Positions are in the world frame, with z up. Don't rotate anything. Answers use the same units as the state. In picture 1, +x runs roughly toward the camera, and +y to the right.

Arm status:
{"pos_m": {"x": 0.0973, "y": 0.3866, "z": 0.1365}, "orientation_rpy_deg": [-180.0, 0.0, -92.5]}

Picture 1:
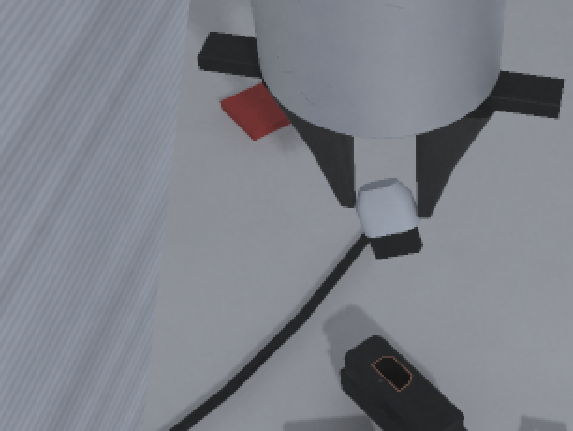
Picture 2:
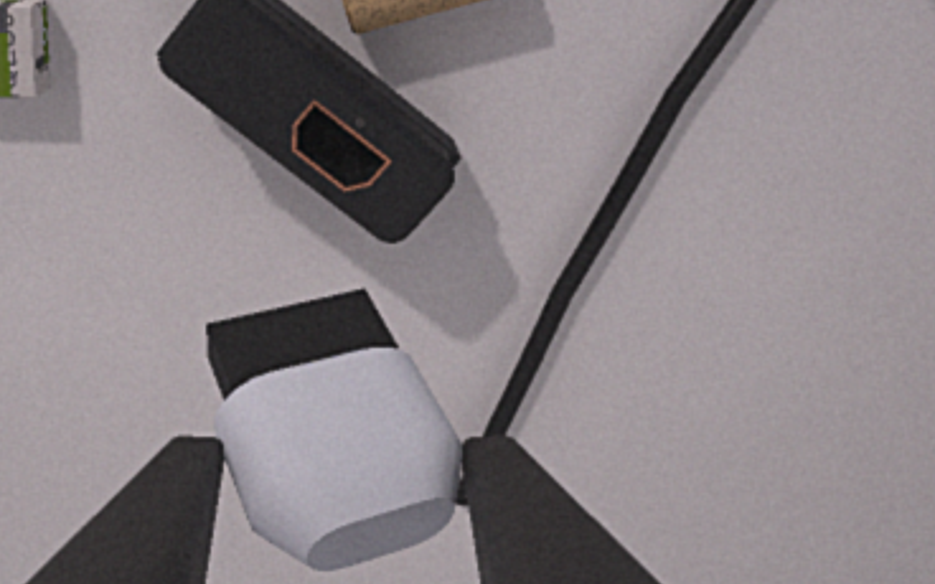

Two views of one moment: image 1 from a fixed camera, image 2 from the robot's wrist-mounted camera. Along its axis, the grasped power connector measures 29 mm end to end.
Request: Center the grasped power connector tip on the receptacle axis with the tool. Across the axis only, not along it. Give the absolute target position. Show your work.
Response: Now at {"x": 0.0973, "y": 0.3866, "z": 0.1365}
Move by {"x": -0.0045, "y": -0.0050, "z": 0.0000}
x: 0.0973 - 0.0045 = 0.0928
y: 0.3866 - 0.0050 = 0.3816
z: 0.1365 + 0.0000 = 0.1365
So: {"x": 0.0928, "y": 0.3816, "z": 0.1365}
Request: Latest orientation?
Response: [-180.0, 0.0, -92.5]
